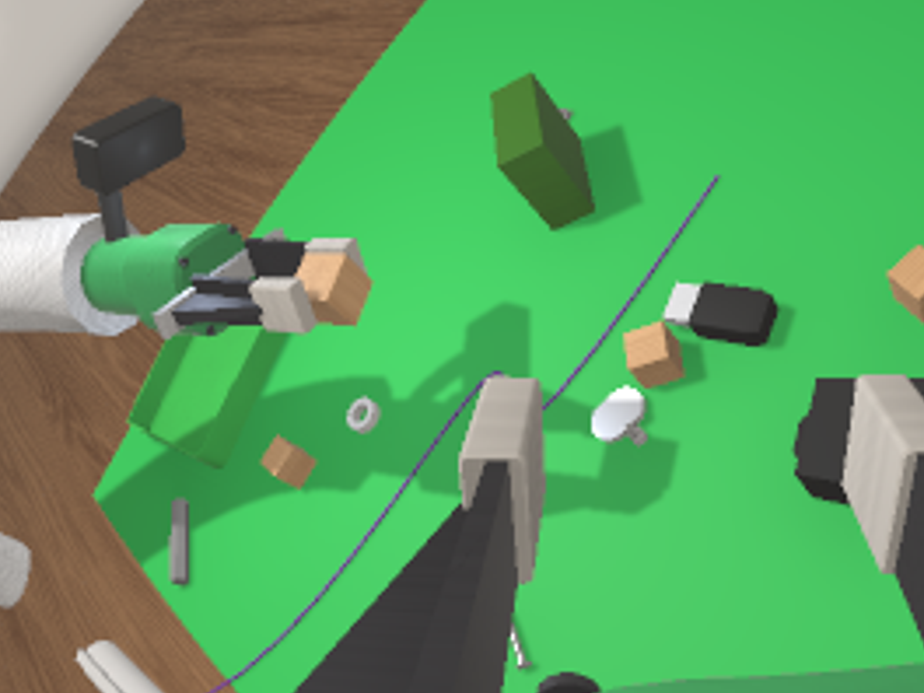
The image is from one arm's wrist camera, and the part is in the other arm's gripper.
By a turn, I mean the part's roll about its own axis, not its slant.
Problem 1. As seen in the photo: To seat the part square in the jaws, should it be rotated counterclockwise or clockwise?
clockwise
